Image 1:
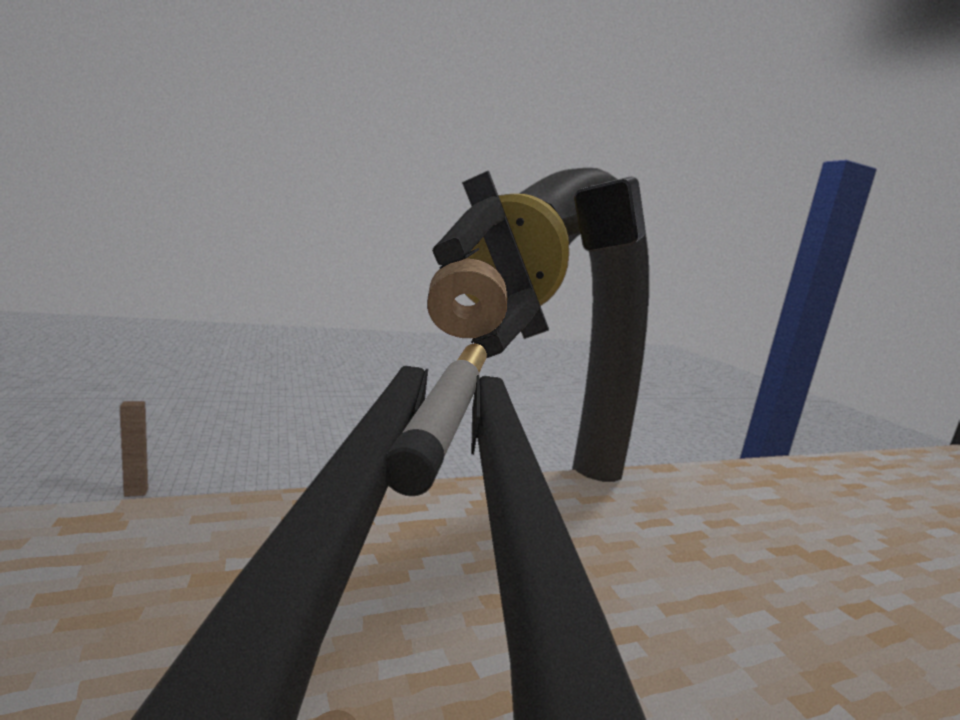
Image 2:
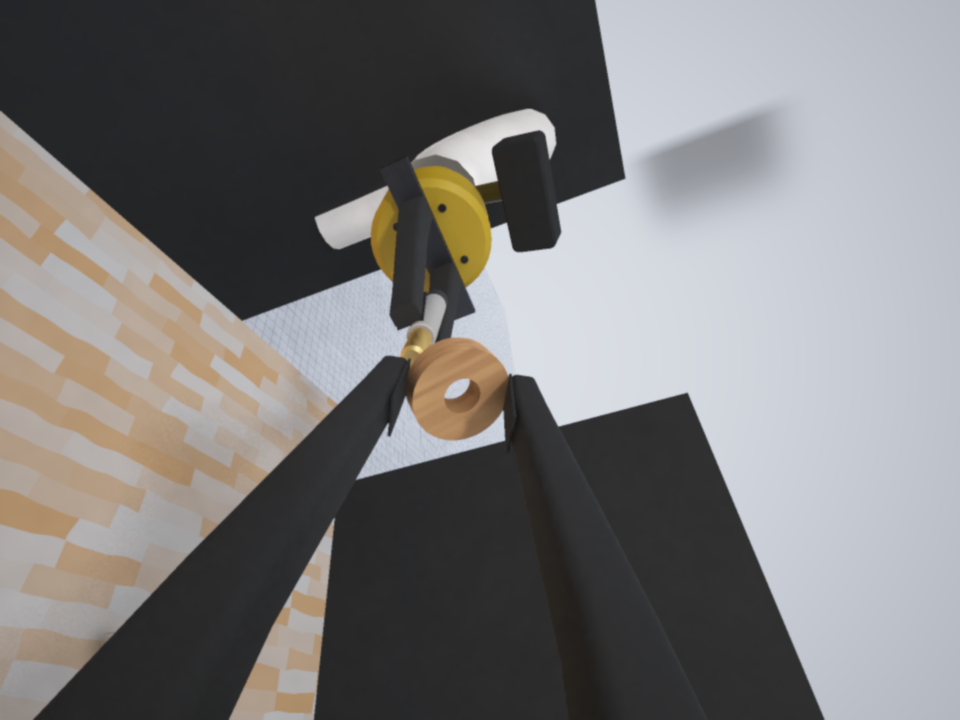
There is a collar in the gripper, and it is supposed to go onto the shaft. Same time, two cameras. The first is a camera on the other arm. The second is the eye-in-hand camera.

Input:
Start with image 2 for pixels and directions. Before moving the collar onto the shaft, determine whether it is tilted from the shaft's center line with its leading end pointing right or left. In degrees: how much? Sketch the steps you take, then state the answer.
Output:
Leading end at x=452, y=382
10 mm back along its center line: x=463, y=397
If it were straight, that would be at x=450, y=396
The difference has a component of 12.7 px right
At about 3.44 px/mm, that's 12.7 / 3.44 = 3.7 mm
Its tail end leans asin(3.7 / 10) = 22° that way, so its leading end points left
=> Left, 22°
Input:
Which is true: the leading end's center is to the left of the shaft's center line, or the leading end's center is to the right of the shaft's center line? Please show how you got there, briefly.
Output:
Leading end at x=452, y=382, shaft at x=412, y=358
Gap along the axis ≈ 14.6 mm
Pushed straight on, it lands at x=455, y=365
Its miss has a component of 43.7 px right
Scale that way ≈ 3.0 px/mm
Offset = 43.7 / 3.0 = 14.6 mm
=> Right
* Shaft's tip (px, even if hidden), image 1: x=475, y=354
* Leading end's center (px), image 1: x=466, y=306
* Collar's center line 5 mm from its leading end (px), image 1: x=467, y=299
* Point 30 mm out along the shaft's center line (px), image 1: x=488, y=331
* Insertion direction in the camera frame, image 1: [-0.17, 0.32, -0.93]
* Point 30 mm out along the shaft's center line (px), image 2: x=396, y=396
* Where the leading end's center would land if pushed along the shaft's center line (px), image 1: x=458, y=316
